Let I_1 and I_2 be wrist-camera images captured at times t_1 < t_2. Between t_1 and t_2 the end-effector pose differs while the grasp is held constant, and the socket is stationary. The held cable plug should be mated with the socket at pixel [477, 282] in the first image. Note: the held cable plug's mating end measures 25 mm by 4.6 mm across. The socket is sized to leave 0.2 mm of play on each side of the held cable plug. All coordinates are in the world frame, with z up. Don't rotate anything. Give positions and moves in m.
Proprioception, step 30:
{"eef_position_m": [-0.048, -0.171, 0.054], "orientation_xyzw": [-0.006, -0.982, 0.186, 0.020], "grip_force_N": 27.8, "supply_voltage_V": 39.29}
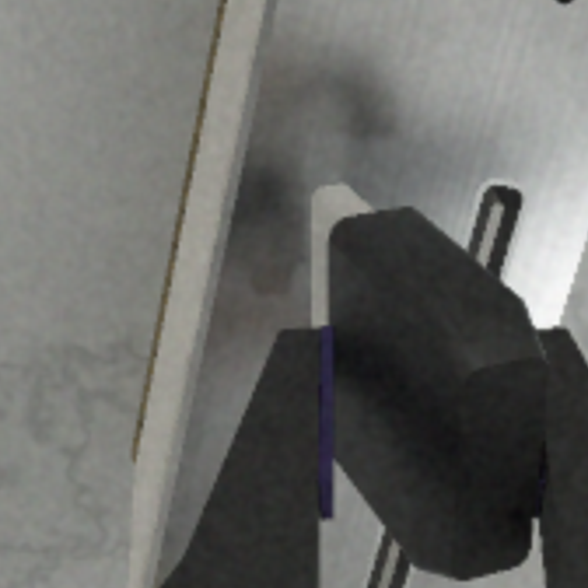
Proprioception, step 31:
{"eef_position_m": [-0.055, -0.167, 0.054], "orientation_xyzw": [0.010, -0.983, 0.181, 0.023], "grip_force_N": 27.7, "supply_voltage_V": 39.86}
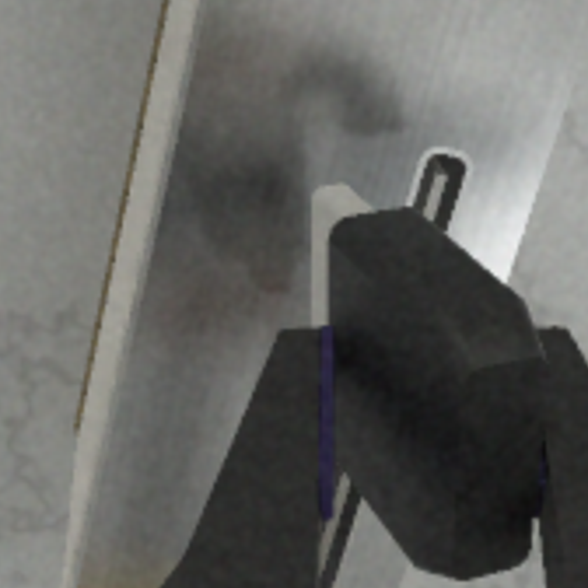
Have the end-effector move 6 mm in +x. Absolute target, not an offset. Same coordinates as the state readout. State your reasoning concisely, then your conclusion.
Now at [-0.055, -0.167, 0.054]
Move by [0.006, 0.000, 0.000]
x: -0.055 + 0.006 = -0.049
y: -0.167 + 0.000 = -0.167
z: 0.054 + 0.000 = 0.054
Final answer: [-0.049, -0.167, 0.054]
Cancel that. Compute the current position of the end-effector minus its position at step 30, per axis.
[-0.007, 0.004, 0.000]
